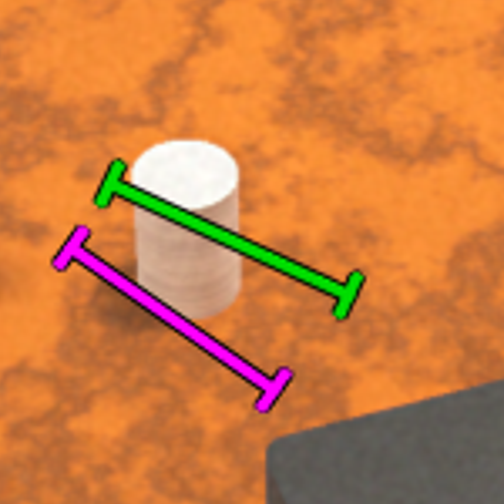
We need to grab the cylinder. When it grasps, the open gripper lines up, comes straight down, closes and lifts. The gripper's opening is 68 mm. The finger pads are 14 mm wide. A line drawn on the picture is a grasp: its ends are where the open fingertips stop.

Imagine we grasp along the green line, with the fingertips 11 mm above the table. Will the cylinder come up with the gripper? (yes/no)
yes
